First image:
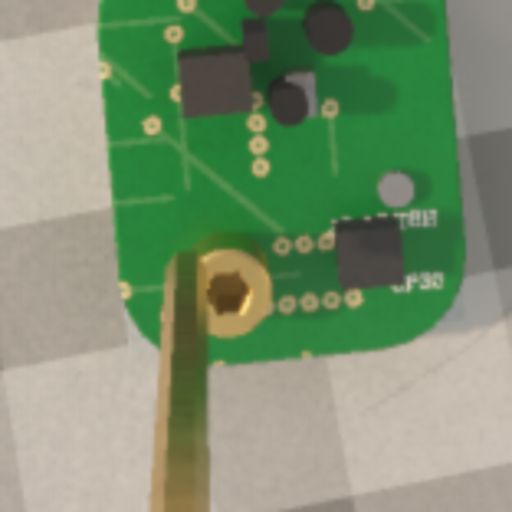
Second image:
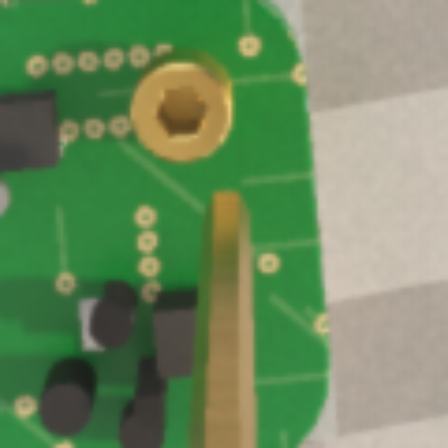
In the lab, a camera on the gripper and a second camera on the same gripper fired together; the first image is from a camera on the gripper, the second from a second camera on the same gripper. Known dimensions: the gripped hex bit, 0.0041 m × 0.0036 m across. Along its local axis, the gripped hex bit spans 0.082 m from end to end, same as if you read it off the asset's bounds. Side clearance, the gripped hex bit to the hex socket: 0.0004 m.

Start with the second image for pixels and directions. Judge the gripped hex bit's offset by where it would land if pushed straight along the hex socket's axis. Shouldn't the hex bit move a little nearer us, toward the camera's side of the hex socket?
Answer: Yes

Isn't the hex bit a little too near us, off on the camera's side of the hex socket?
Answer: No

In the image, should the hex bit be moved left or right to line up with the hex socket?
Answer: Left

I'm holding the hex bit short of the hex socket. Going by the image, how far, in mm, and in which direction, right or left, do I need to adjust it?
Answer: 4.8 mm, left

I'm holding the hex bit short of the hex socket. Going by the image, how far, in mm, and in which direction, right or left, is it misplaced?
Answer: 4.8 mm, right
